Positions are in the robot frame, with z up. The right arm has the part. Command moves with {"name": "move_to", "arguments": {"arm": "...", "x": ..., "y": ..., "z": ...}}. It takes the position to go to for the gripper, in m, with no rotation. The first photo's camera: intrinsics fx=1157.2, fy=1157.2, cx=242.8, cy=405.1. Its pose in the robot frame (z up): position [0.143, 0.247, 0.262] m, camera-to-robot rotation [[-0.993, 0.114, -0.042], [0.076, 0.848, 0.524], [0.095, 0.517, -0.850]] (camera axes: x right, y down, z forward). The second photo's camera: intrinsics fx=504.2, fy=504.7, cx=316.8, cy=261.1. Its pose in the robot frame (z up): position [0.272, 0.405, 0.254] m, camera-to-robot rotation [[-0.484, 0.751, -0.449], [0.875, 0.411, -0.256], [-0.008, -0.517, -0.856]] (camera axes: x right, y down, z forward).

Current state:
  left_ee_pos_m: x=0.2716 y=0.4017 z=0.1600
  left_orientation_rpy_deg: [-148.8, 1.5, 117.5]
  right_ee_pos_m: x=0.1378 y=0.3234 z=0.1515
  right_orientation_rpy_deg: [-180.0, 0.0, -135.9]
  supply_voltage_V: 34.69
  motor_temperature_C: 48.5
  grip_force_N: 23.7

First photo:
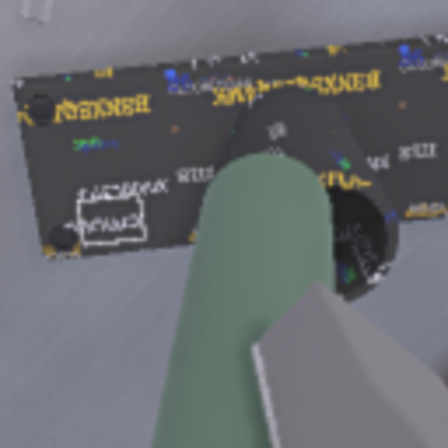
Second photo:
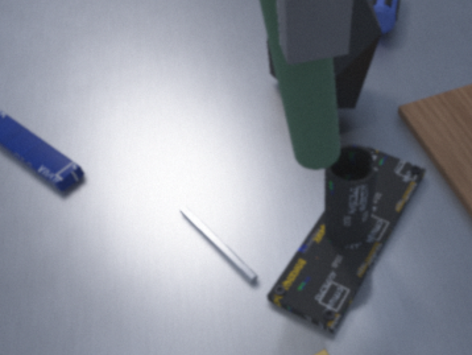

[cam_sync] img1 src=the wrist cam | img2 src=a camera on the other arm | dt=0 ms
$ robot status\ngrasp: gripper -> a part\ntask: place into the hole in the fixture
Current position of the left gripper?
x=0.2716 y=0.4017 z=0.1600

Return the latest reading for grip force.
23.7 N

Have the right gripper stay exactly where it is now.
{"name": "move_to", "arguments": {"arm": "right", "x": 0.1378, "y": 0.3234, "z": 0.1515}}
